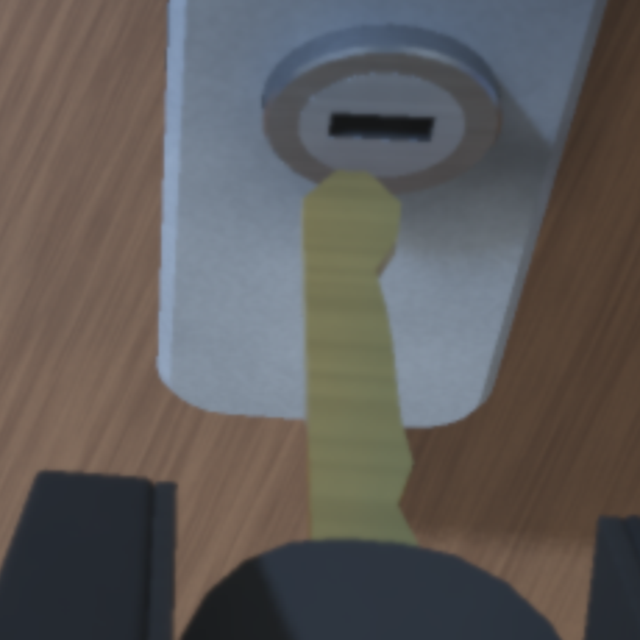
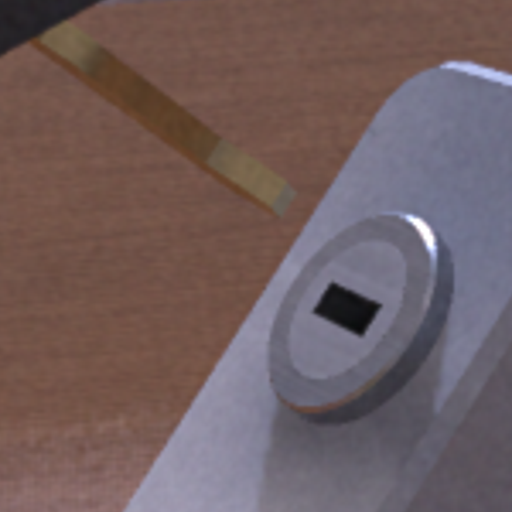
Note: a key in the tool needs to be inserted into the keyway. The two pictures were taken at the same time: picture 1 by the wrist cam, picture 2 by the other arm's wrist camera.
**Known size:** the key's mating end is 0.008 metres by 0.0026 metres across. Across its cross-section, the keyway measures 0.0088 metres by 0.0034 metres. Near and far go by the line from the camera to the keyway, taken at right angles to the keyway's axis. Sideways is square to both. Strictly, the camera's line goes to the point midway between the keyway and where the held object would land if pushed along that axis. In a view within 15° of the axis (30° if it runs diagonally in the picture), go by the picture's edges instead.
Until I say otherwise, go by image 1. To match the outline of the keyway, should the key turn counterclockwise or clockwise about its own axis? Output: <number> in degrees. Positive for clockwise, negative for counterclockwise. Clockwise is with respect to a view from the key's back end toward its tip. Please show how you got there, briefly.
Across its tip, its midline runs from (335, 179) to (365, 181)
Matched to the keyway, that would run from (335, 179) to (365, 181)
So it's rolled about 0°
Answer: 0

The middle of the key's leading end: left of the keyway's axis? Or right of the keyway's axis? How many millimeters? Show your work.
Tip at (350, 180), keyway at (380, 126)
Gap along the axis ≈ 9.6 mm
Pushed straight in, it lands at (346, 90)
Its miss has a component of 32.5 px left
Scale that way ≈ 12.04 px/mm
Offset = 32.5 / 12.04 = 2.7 mm
Answer: left, 2.7 mm

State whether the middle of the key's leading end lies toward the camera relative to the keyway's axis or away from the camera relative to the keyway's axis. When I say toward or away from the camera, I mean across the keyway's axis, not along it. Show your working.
Image 1: tip at (350, 180), keyway at (380, 126)
Image 2: tip at (281, 203), keyway at (346, 309)
Let g be the gap along the axis, d the offset away from image 1's camera, and s the offset to the right in image 1
s ≈ -2.7 mm
In image 1 it looks 4.2 mm out along the axis: 0.77 g + 0.63 d + 0.01 s = 4.2
In image 2 it looks -4.2 mm across the axis (down is positive): 0.97 d - 0.24 s = -4.2
Solving: g = 9.6 mm, d = -5.0 mm
Answer: toward

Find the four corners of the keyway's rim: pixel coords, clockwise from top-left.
(330, 111), (435, 117), (430, 141), (327, 136)

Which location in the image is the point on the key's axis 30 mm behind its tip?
(368, 528)

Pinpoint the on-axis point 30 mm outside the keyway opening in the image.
(402, 440)

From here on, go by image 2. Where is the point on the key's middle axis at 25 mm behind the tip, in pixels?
(72, 49)

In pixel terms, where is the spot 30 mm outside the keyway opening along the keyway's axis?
(100, 132)

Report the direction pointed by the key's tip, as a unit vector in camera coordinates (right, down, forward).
[0.68, 0.49, 0.54]

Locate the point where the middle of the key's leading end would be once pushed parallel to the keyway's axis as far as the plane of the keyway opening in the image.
(354, 256)
